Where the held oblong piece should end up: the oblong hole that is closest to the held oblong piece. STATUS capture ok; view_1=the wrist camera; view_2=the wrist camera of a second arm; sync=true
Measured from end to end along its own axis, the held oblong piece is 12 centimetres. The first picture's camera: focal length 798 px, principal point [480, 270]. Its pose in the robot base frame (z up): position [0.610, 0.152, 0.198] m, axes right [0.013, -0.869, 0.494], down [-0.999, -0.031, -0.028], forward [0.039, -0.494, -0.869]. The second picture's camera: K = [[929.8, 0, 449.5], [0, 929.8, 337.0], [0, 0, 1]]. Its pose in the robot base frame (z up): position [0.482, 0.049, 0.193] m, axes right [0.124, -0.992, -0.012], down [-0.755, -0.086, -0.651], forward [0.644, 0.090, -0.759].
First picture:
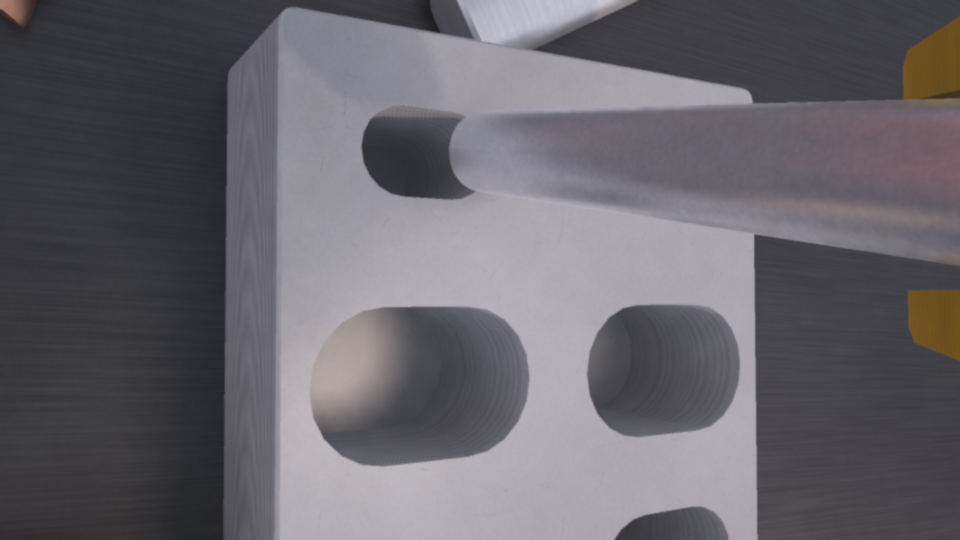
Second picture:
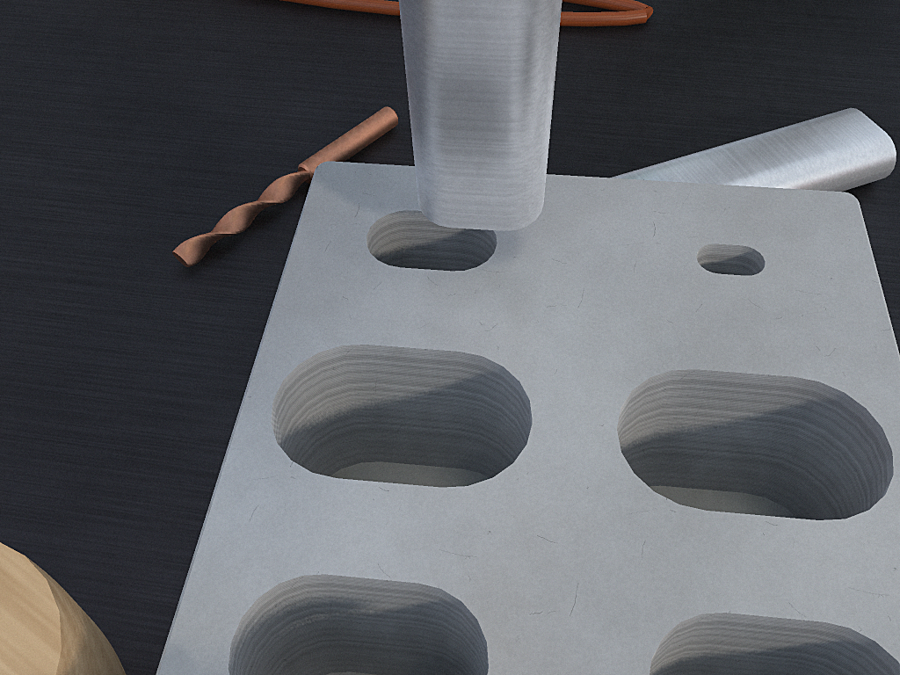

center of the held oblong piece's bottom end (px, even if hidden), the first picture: [505, 153]
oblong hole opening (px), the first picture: [428, 153]
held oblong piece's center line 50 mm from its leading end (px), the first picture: [664, 163]
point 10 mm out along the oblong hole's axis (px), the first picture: [448, 146]
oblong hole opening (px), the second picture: [431, 239]
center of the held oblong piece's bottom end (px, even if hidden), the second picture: [480, 202]
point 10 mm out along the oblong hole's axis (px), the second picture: [430, 208]
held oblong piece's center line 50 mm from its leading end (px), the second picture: [479, 30]
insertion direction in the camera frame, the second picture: [0.01, 0.65, 0.76]
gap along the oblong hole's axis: 0.0138 m
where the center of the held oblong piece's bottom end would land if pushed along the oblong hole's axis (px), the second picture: [479, 246]
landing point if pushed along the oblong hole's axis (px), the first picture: [474, 162]

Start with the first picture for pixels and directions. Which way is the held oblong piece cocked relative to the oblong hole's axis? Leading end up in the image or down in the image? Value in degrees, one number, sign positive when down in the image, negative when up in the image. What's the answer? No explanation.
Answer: -10

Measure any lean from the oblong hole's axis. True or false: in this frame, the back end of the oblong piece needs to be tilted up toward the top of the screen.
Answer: True

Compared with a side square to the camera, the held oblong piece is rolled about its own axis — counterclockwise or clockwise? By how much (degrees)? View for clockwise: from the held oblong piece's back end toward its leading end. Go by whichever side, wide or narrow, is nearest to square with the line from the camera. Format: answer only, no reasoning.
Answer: clockwise, 1°

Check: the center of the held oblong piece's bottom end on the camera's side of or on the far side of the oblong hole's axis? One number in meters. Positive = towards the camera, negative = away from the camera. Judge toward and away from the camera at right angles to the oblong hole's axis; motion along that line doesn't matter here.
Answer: -0.0107

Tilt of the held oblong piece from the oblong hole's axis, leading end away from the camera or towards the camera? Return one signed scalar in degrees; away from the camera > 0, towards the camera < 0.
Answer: 4
